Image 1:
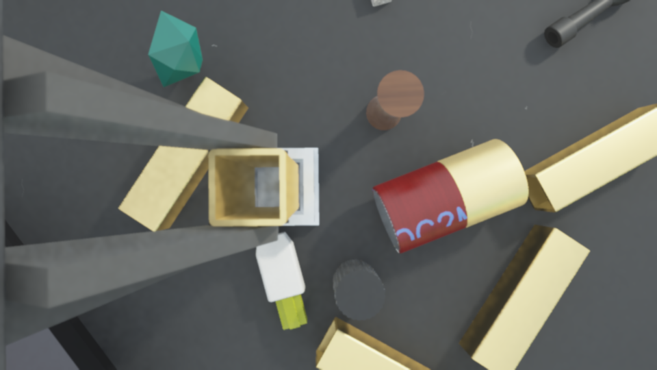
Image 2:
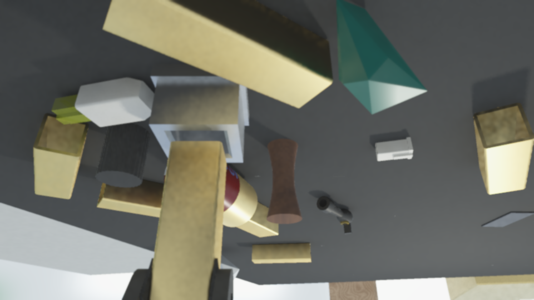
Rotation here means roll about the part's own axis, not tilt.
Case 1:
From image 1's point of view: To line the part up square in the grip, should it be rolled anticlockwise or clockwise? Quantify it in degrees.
0°

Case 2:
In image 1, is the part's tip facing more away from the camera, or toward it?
Away

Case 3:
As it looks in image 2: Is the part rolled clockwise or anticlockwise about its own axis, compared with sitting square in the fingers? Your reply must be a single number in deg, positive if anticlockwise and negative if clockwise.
0

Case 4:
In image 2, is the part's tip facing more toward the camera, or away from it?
Away

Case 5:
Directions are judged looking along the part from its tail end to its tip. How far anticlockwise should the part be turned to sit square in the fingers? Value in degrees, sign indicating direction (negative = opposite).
0
